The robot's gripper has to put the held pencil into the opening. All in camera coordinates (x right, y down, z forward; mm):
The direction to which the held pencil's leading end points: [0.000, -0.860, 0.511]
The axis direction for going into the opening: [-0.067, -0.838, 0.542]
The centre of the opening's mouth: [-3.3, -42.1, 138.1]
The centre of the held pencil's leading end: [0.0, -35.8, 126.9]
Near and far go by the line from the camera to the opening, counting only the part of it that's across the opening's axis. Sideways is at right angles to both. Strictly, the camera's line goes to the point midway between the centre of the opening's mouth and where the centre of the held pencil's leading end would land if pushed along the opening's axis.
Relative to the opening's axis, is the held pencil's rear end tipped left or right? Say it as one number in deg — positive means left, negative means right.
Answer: 4
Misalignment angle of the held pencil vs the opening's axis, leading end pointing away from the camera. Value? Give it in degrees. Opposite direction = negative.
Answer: -2
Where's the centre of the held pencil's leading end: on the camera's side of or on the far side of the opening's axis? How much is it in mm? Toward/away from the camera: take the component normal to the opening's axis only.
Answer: camera's side, 5.8 mm
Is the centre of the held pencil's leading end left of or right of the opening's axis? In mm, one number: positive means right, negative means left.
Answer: 2.8
